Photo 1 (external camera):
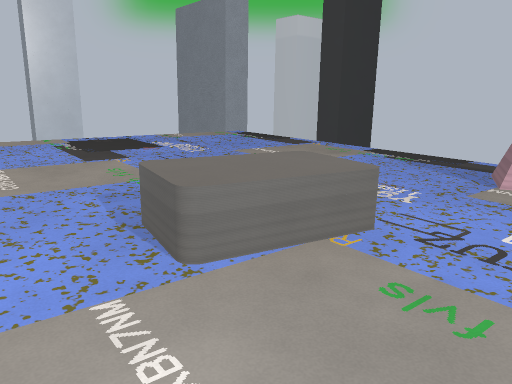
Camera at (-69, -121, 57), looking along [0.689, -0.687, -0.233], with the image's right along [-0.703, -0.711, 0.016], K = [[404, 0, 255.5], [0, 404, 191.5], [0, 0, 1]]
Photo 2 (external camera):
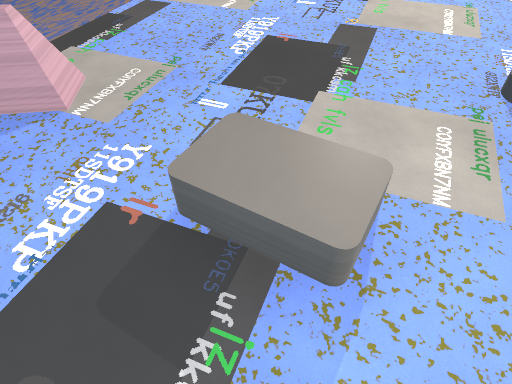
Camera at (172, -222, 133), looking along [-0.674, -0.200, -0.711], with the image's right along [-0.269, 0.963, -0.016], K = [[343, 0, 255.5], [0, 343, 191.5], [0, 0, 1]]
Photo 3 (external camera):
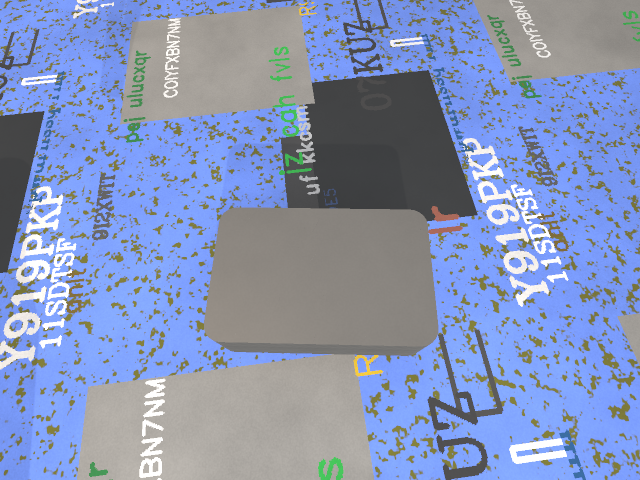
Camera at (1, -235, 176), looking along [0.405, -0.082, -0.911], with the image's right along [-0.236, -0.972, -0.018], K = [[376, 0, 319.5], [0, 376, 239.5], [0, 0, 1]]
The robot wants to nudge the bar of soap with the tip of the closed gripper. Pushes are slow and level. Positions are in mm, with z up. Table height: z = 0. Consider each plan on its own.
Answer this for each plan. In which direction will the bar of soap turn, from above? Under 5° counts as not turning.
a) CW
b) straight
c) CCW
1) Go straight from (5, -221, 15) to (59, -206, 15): a
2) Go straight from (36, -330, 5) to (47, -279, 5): b
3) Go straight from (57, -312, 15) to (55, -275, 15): b
